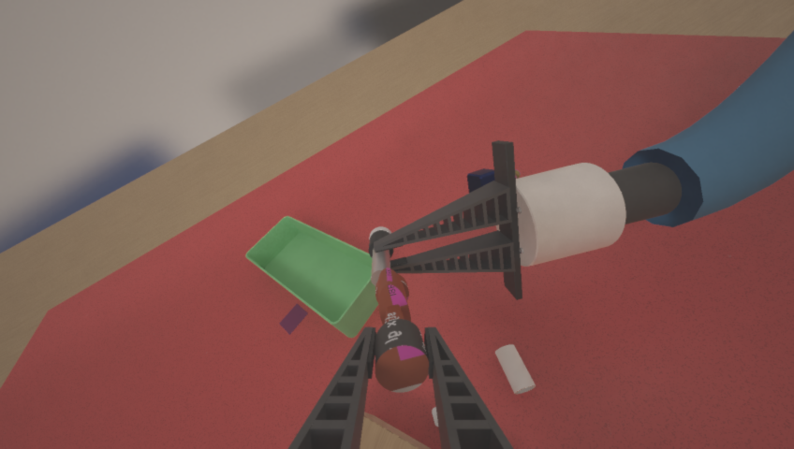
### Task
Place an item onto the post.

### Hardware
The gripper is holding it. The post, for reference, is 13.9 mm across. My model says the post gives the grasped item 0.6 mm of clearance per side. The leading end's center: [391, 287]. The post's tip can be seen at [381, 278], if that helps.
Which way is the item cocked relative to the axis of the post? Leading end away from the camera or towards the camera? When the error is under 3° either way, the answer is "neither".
Away

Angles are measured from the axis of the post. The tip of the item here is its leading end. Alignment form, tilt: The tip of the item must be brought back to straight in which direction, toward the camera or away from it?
The tip must be brought back 8° toward the camera.

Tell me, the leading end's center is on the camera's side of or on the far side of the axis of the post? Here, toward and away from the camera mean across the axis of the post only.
Far side

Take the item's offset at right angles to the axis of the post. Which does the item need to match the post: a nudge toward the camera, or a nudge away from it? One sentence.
It needs a nudge toward the camera.

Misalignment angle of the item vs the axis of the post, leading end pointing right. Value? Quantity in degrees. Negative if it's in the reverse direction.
-2

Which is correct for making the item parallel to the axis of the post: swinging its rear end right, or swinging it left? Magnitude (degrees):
Left, 2°
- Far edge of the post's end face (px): [381, 287]
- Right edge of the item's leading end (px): [407, 286]
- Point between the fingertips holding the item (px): [400, 334]
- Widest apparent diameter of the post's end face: 20 px
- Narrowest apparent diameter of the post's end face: 17 px
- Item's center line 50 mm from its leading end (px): [397, 332]
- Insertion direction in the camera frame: [-0.06, -0.36, 0.93]
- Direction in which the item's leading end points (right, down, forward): [-0.09, -0.23, 0.97]
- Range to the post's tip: 18.5 cm
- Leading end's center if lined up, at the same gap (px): [381, 280]
